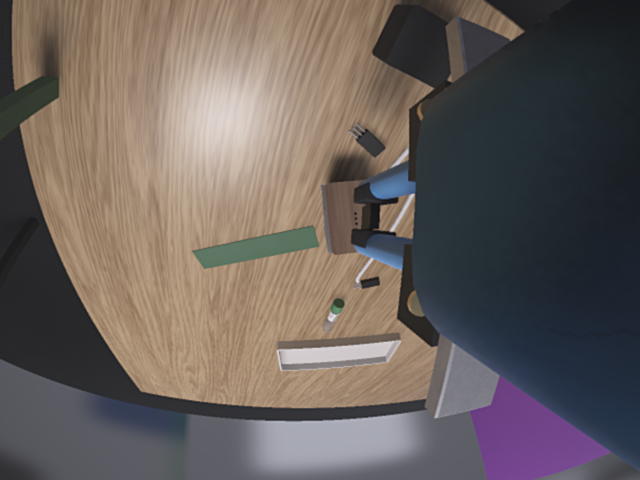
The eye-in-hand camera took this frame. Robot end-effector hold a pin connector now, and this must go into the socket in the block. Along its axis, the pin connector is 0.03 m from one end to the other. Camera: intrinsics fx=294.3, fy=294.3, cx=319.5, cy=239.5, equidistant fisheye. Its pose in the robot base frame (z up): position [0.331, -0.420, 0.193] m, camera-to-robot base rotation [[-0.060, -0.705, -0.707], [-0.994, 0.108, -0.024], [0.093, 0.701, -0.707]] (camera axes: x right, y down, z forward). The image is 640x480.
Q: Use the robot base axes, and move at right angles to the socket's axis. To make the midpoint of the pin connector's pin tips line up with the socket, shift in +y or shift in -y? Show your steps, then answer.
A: Move right ≈ 3.1 mm, along [-0.08, -0.99, 0.07]
Move down in the image ≈ -0.4 mm, along [-0.76, 0.11, 0.64]
y: 3.1 × -0.99 + -0.4 × 0.11 = -3.1 mm
Final answer: -y
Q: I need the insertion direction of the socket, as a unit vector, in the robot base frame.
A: [-0.65, 0.00, -0.76]
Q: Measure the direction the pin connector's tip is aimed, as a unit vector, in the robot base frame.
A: [-0.69, 0.02, -0.72]
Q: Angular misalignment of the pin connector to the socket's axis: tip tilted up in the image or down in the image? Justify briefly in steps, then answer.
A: Tip at (362, 219)
20 mm back along its center line: (370, 217)
If it were straight, that would be at (369, 219)
The difference has a component of 2.6 px up in the image
At about 2.09 px/mm, that's 2.6 / 2.09 = 1.2 mm
Its back end leans asin(1.2 / 20) = 3° that way, so its tip points down in the image
Final answer: Down
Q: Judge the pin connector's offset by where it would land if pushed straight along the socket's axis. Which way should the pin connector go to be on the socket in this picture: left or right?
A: right
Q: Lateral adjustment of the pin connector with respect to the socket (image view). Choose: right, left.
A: Right
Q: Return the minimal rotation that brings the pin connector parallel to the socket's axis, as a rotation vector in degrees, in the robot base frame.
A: [-1, -3, 1]
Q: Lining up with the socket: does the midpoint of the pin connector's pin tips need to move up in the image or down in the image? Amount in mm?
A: 0.4 mm up
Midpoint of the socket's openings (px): (356, 218)
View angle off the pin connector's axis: 11°
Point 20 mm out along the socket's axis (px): (361, 218)
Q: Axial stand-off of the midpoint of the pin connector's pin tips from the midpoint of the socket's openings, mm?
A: Can't tell exactly when looking along the axis: roughly 30 to 51 mm. A side view would settle it.
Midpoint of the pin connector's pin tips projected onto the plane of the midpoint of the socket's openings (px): (351, 219)
